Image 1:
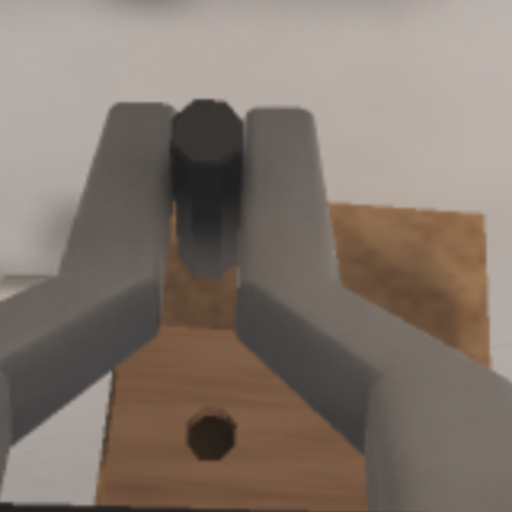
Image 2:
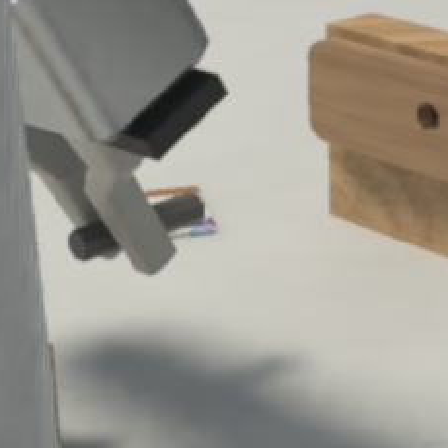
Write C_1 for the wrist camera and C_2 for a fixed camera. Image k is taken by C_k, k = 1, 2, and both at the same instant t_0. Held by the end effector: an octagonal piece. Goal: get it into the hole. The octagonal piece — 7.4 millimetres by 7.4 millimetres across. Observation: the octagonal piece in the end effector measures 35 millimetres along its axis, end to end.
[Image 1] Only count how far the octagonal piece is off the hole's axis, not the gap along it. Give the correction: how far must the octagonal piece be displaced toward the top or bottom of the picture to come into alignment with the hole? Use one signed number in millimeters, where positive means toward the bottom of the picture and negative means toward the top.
+3.4 mm
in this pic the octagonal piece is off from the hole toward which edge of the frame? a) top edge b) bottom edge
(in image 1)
a
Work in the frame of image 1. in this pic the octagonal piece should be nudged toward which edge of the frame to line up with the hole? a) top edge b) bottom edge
b
